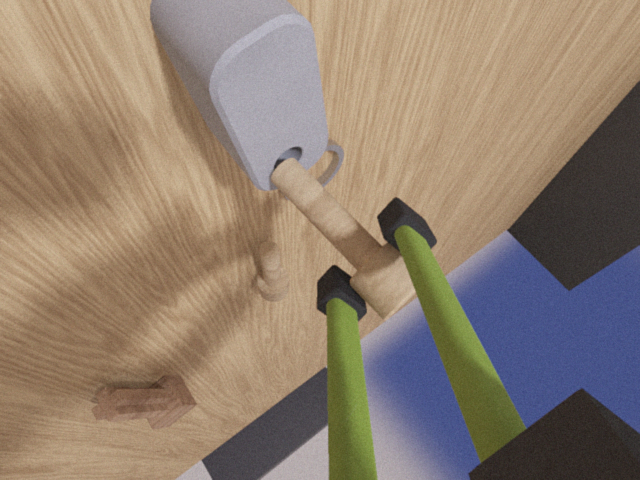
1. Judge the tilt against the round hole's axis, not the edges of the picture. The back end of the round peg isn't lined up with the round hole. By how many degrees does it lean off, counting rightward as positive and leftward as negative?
+4°
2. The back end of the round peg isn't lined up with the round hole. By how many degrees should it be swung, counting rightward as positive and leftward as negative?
-4°
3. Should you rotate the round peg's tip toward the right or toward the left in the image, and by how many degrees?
Toward the right, 4°
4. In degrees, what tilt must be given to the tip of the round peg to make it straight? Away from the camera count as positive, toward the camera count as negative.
+6°
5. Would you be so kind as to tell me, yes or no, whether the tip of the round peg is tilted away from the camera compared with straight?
No
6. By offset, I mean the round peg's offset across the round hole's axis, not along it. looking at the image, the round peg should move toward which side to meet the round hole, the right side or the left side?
the right side
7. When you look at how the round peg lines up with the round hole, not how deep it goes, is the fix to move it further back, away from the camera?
No
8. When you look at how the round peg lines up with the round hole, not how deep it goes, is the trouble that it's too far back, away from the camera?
Yes
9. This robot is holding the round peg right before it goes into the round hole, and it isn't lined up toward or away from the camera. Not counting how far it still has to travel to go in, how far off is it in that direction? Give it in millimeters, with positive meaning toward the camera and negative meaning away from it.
-1 mm
